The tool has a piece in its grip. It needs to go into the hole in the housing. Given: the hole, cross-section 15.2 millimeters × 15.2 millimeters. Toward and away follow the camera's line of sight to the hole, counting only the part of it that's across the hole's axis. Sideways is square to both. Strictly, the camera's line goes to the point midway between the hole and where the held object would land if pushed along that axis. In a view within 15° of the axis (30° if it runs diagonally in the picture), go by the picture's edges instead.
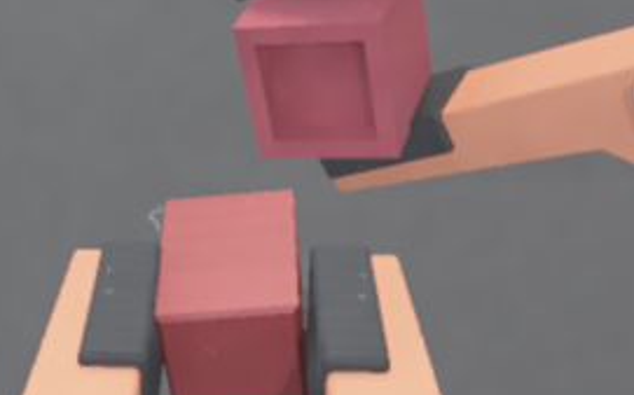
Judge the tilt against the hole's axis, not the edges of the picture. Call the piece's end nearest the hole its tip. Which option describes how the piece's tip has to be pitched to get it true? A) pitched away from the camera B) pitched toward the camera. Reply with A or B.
B
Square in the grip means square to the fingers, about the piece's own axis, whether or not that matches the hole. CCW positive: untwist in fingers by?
-7°
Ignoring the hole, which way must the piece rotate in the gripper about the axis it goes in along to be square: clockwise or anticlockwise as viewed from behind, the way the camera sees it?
clockwise
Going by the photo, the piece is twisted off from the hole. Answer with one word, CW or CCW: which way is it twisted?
CW
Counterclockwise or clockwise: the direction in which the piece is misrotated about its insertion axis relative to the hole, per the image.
clockwise
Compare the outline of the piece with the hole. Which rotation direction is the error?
Clockwise
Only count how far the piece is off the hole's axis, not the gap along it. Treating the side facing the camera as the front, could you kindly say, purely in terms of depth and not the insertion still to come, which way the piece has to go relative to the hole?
Toward the front
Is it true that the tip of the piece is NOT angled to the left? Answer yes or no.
no
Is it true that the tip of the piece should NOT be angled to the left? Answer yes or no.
yes
